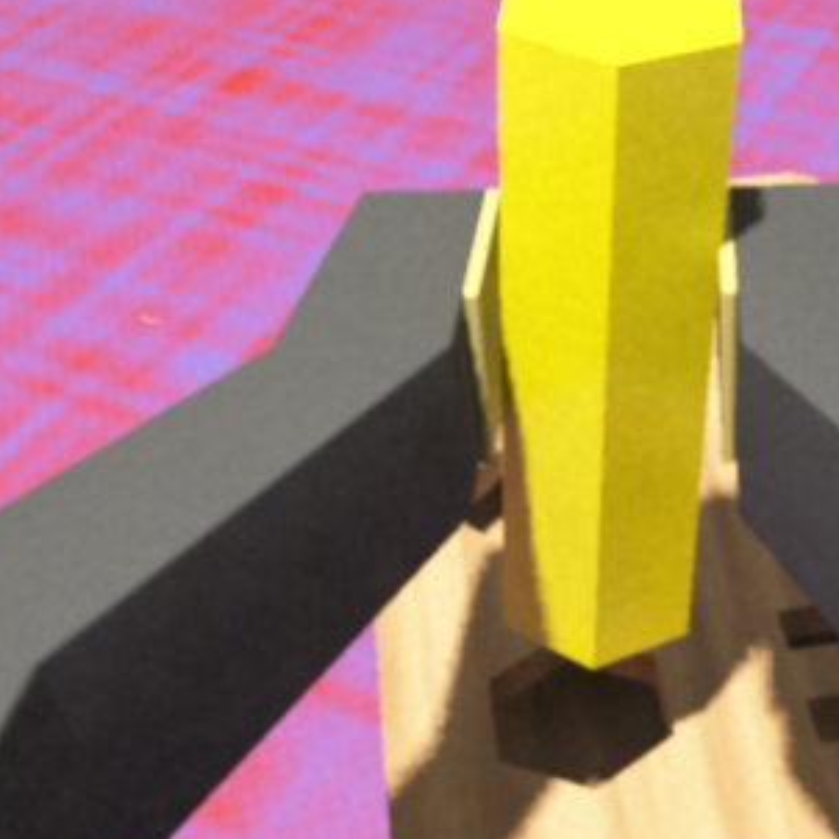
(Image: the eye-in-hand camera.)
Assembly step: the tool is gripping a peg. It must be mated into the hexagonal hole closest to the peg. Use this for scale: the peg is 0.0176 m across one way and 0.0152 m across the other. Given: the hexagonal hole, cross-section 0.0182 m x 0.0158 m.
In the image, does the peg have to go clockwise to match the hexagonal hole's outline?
No.
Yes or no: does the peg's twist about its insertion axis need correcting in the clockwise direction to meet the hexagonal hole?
No
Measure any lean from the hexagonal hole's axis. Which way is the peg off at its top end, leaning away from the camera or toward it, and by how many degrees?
Away from the camera, 3.0°
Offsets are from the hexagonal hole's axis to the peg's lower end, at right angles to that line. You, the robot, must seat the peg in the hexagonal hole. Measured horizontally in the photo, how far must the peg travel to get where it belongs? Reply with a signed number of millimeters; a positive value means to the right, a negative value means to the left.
-2.0 mm
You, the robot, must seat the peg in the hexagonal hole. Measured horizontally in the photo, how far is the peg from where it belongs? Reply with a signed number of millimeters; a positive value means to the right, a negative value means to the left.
+2.0 mm
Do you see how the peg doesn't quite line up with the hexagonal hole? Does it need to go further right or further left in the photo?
It needs to go further left.
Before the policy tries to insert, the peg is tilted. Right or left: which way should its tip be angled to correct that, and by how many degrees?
Right, 3.2 degrees
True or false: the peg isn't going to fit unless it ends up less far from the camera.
True
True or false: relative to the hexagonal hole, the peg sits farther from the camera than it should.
True
